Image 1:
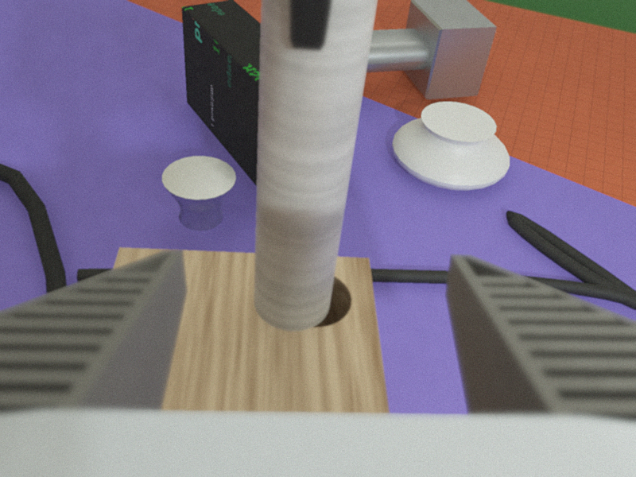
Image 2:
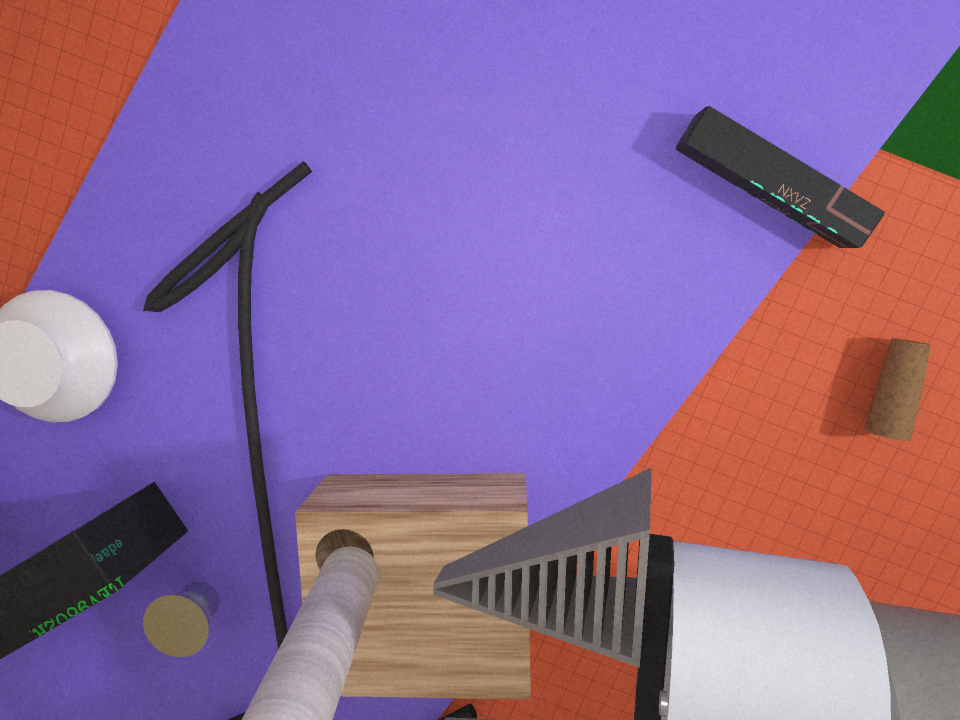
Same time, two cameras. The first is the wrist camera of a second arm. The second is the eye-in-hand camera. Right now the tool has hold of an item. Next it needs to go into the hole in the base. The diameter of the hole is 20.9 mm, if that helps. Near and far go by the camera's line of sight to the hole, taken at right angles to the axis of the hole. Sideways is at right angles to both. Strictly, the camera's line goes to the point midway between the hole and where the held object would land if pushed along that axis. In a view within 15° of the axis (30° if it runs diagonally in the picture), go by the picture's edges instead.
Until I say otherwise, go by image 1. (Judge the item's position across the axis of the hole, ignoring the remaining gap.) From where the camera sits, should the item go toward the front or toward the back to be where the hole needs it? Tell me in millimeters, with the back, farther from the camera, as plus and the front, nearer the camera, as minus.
+2.6 mm

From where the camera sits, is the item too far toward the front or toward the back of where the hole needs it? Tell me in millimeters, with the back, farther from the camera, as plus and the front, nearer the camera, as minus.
-2.6 mm

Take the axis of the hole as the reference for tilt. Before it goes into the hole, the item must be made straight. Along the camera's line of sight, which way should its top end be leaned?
Away from the camera

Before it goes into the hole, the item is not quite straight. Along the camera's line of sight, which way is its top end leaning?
Toward the camera

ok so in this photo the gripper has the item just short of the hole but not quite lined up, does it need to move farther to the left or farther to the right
farther to the right

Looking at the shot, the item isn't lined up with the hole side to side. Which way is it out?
Left
